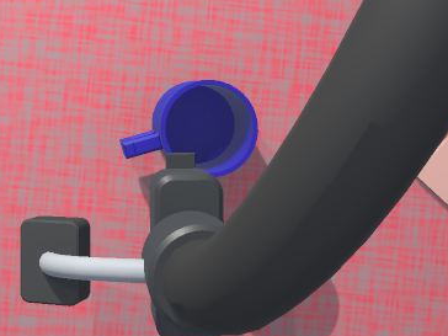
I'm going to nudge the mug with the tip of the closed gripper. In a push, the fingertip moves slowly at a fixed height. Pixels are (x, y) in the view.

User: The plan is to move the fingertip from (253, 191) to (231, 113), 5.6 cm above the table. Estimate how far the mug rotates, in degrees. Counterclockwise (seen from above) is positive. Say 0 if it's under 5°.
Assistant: 49
